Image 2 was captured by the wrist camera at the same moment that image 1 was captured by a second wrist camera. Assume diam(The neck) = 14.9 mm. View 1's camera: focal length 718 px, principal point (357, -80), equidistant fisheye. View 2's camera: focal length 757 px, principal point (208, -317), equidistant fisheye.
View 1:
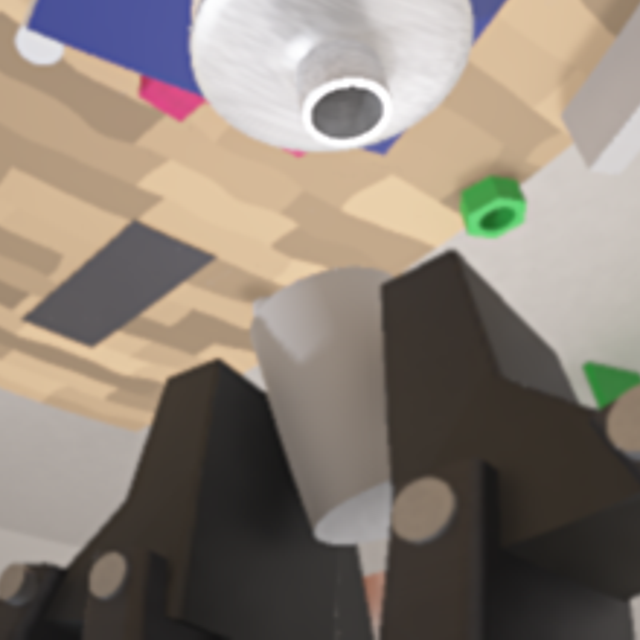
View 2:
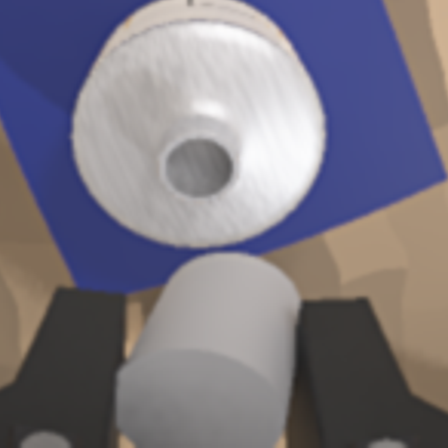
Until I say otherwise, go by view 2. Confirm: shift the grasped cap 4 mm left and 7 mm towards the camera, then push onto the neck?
Not yet. Tilt the grasped cap's rear end 10.8 degrees right and 3.1 degrees away from the camera, pivoting on its leading end. Then make that move, and guide it straight on.
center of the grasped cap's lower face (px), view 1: (327, 316)
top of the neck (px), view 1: (347, 113)
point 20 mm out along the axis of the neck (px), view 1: (368, 210)
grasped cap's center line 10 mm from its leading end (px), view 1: (355, 383)
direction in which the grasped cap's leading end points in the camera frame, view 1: [-0.32, -0.37, 0.87]
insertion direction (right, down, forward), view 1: [-0.15, -0.47, 0.87]
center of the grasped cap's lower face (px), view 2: (231, 308)
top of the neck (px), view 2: (199, 168)
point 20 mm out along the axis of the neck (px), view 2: (199, 213)
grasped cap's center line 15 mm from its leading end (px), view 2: (213, 364)
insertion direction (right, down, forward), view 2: [-0.02, 0.25, 0.97]
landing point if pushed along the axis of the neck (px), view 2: (222, 202)
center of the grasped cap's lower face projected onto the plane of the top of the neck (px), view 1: (297, 104)
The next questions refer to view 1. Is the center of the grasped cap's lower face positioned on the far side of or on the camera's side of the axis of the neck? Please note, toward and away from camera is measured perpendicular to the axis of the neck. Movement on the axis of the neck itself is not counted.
camera's side
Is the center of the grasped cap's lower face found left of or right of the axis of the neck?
left
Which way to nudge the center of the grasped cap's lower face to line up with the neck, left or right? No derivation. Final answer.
right
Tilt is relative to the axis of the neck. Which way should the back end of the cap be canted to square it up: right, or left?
It should be canted left.
